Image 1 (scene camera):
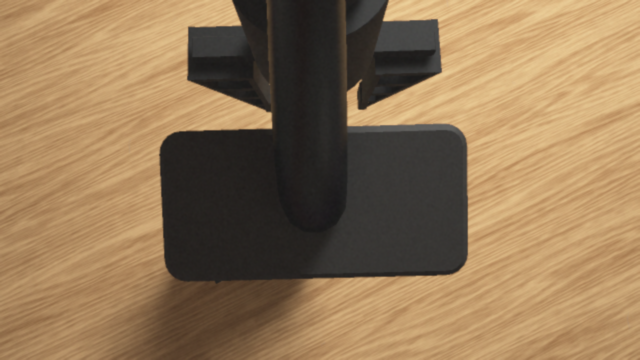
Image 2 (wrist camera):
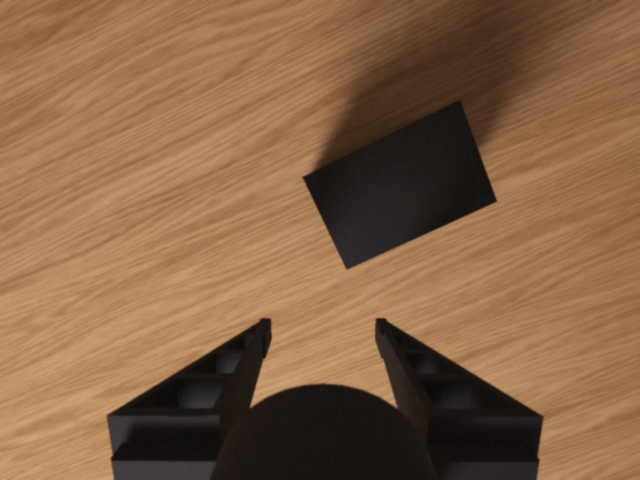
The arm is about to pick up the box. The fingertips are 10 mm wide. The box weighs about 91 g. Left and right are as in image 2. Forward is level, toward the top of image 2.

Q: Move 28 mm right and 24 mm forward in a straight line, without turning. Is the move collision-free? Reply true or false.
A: true
